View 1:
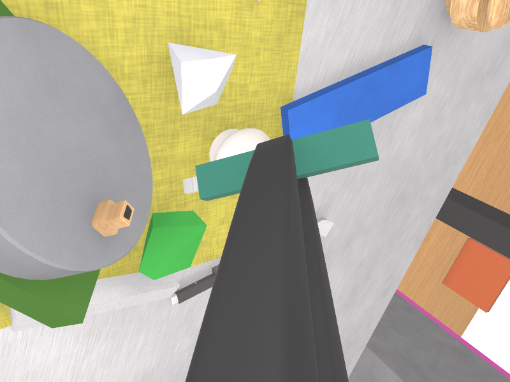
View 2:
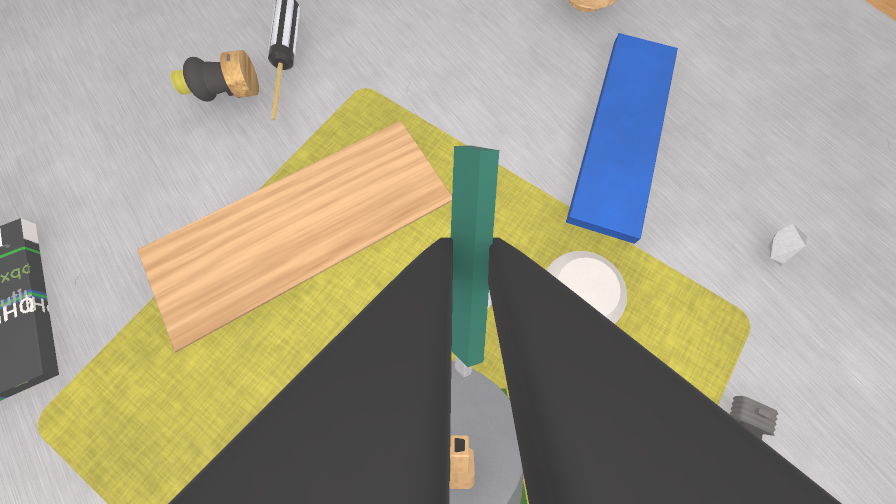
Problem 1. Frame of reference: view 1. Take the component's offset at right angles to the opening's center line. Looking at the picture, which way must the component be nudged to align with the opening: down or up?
Down

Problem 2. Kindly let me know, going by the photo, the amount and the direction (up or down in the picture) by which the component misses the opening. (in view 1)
Up, 3.8 mm

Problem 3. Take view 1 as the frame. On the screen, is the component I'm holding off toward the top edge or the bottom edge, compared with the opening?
top

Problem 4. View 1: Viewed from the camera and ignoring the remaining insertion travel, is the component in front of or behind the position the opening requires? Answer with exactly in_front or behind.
behind

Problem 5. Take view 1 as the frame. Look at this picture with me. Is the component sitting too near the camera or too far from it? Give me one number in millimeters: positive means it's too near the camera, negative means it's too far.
-5.2 mm

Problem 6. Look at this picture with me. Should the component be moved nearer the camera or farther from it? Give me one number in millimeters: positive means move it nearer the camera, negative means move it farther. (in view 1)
+5.2 mm

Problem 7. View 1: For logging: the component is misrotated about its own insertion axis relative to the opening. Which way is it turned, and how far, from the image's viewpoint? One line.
counterclockwise 31 degrees

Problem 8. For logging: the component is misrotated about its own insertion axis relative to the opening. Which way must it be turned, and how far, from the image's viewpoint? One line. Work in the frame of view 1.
clockwise 31 degrees
